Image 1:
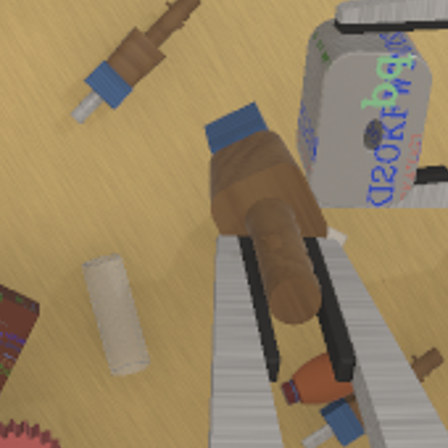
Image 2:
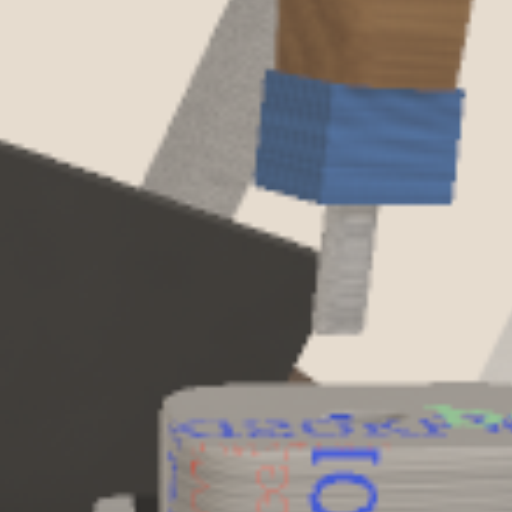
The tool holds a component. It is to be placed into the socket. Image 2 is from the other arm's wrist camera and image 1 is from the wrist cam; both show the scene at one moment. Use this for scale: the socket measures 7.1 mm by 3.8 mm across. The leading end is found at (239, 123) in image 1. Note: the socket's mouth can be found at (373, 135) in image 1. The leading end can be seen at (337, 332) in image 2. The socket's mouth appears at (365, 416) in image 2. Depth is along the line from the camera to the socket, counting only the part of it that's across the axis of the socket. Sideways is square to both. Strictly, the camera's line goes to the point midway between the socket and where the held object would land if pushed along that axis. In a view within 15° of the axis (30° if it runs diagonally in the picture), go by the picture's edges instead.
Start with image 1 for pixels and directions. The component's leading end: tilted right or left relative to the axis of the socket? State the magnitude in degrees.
2° left
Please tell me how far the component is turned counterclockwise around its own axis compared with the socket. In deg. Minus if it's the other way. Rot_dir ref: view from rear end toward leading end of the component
+29
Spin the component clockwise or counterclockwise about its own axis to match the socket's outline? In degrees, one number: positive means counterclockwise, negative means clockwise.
-29
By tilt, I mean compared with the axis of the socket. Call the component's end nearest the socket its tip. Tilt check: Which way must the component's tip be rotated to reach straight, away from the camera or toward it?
The tip must be rotated 5° toward the camera.
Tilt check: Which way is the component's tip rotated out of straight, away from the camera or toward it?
The tip is rotated 5° away from the camera.
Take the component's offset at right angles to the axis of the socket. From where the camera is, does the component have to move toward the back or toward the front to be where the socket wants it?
back
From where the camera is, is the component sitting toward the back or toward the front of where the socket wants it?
front
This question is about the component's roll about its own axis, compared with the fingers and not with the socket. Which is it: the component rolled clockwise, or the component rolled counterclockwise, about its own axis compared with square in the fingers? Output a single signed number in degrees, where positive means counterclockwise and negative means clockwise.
+29
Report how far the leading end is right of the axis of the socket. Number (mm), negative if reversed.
-24
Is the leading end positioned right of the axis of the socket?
No
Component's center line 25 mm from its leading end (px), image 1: (256, 176)
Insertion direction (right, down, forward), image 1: [0.02, -0.39, 0.92]
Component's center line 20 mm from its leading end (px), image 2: (361, 125)
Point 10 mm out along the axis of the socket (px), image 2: (369, 298)
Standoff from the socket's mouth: 1 mm
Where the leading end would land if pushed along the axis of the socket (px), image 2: (337, 343)
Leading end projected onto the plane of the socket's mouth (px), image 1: (238, 121)
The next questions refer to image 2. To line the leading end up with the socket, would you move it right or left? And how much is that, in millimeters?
3 mm right
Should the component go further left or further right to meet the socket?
right
